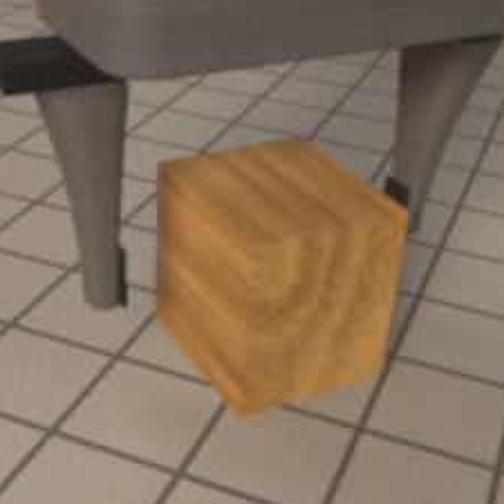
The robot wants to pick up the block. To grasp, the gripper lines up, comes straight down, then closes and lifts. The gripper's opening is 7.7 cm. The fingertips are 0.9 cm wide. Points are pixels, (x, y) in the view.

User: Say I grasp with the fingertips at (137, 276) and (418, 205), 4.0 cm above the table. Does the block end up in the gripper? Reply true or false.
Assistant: true
